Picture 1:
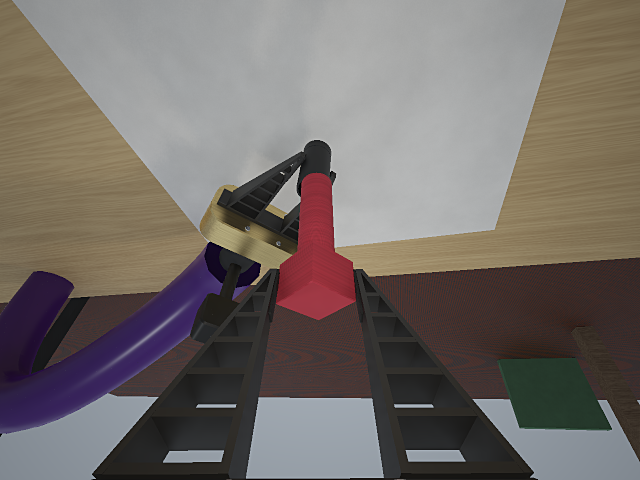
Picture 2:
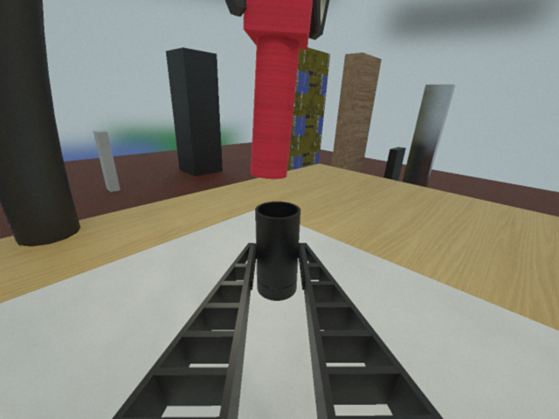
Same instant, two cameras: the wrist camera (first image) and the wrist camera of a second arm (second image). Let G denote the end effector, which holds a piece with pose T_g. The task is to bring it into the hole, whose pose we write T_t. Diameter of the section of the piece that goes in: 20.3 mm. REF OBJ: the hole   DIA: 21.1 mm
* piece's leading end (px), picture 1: (316, 185)
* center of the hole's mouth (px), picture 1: (312, 190)
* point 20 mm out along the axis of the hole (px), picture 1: (309, 208)
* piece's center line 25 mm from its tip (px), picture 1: (316, 211)
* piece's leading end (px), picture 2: (268, 174)
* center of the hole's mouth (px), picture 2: (277, 209)
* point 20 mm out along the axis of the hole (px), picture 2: (278, 172)
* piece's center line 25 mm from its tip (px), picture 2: (272, 127)
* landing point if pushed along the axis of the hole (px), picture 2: (268, 198)
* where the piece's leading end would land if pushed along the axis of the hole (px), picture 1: (318, 172)
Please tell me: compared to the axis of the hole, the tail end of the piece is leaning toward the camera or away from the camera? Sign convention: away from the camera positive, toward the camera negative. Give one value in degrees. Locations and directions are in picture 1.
1
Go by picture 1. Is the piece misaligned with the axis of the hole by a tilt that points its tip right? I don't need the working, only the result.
no
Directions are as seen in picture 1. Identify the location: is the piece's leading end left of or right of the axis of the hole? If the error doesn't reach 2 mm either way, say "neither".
right
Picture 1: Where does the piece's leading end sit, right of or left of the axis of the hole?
right
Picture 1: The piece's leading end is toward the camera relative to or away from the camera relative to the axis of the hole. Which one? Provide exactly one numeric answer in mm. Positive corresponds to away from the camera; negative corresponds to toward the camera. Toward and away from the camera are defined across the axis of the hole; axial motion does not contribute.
-16
